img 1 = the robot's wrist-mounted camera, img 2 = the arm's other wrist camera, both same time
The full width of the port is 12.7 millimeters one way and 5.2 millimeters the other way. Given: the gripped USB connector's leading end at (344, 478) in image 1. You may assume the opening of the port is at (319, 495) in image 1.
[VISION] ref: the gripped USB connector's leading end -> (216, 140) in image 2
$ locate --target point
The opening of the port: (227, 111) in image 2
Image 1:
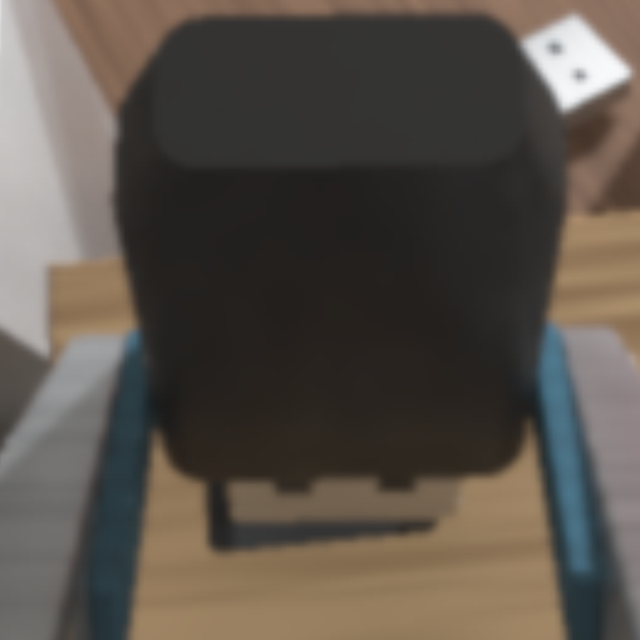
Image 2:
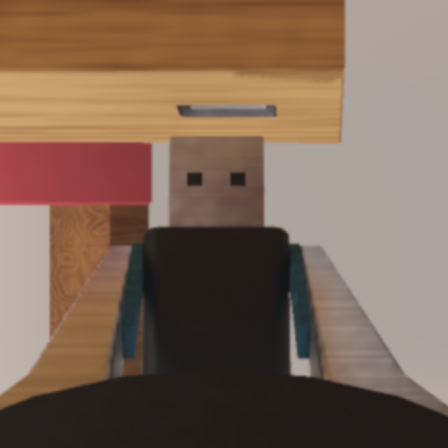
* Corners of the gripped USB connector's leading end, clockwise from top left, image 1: (233, 438), (454, 434), (458, 519), (232, 523)
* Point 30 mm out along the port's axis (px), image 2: (219, 344)
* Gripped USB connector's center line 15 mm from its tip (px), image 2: (216, 256)
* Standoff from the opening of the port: 4.0 mm
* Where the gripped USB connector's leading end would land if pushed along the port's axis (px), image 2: (217, 109)
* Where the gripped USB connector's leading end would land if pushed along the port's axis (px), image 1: (342, 501)
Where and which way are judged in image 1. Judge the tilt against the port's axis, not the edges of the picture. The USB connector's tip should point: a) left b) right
a
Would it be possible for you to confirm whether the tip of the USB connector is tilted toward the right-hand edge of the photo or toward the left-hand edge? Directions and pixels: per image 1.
It is tilted toward the right-hand edge.
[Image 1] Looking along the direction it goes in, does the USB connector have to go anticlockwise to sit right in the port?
Yes
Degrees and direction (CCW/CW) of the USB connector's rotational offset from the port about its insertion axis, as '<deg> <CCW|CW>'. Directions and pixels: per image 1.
5 CW
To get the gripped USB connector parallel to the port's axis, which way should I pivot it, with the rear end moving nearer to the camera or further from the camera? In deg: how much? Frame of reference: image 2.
0°
